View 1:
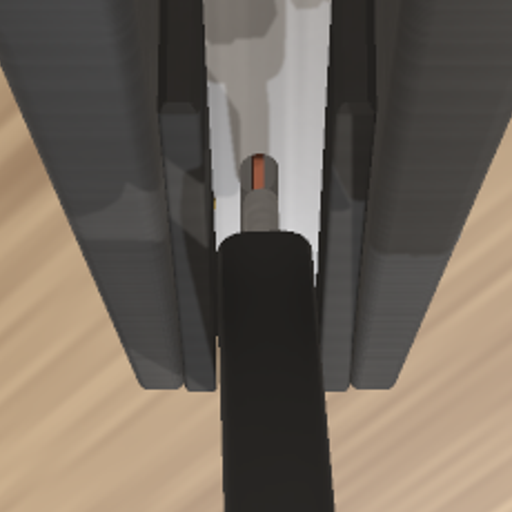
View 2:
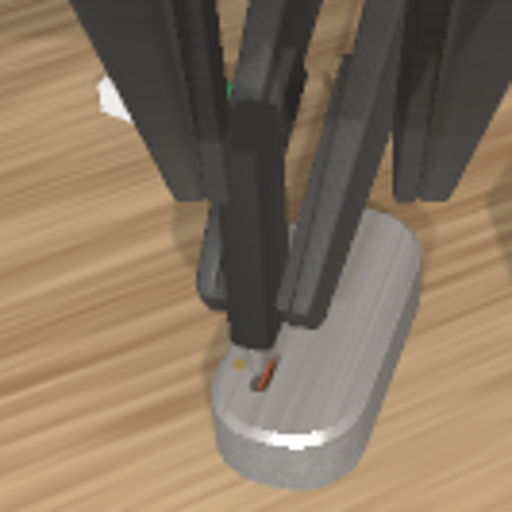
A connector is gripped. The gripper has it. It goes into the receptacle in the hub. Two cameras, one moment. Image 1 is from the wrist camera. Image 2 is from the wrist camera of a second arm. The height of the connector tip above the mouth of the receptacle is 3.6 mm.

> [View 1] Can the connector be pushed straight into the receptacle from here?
Yes. It's lined up and straight, so slide it straight in.
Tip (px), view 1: (260, 231)
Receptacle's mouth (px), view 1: (259, 200)
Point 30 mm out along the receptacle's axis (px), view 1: (275, 475)
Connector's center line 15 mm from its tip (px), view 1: (268, 362)
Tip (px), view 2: (263, 355)
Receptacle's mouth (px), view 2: (265, 371)
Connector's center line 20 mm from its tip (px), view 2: (256, 258)
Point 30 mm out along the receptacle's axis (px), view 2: (254, 224)
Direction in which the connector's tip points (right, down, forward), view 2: [0.03, 0.74, 0.67]
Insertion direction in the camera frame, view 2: [0.03, 0.74, 0.67]
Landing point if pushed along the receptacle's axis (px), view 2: (264, 371)
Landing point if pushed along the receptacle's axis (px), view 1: (259, 202)
